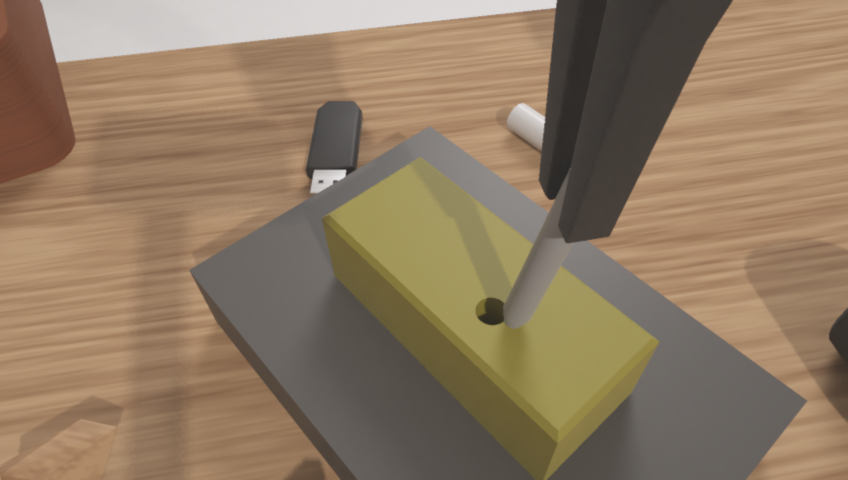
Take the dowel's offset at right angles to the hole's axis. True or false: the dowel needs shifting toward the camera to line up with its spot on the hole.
False
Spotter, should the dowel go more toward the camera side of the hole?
No
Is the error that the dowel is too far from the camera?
No
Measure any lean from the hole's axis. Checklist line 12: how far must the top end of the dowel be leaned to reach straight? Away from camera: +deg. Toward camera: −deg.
-2.2°
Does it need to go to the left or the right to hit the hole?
left
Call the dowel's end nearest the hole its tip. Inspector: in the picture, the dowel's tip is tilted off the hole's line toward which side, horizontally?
Left
